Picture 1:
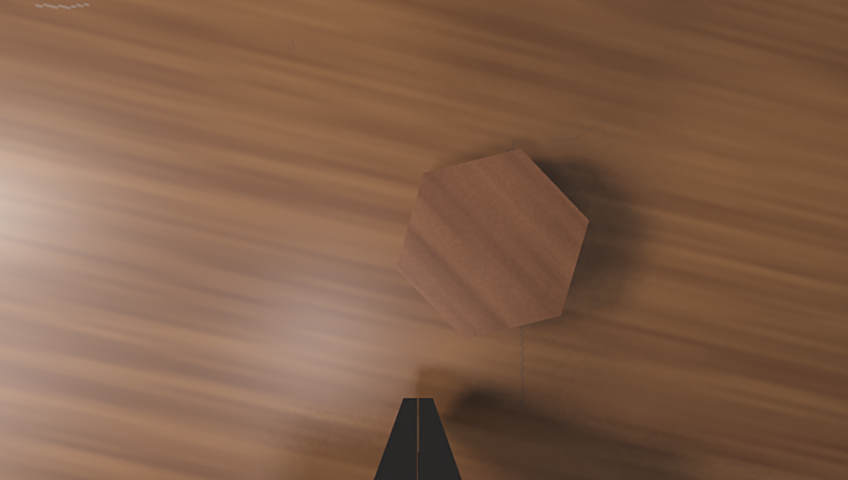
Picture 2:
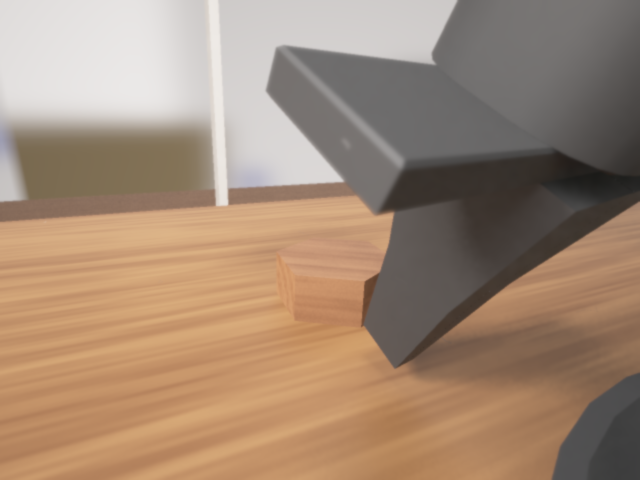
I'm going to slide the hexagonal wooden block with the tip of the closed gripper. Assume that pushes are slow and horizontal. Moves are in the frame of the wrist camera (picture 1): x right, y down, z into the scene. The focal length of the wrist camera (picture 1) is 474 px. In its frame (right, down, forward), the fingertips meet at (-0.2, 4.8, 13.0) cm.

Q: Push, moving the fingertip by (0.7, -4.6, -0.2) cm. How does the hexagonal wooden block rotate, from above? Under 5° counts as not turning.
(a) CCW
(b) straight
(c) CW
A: c
